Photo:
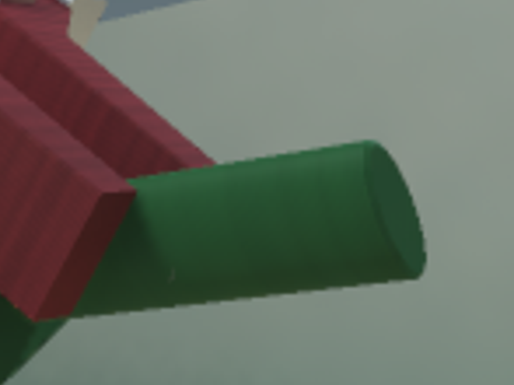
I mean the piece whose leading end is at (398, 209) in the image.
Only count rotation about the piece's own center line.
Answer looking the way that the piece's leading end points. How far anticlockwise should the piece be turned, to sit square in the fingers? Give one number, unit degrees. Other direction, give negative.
27
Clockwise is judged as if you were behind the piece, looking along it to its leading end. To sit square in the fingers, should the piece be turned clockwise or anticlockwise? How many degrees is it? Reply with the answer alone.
27° anticlockwise
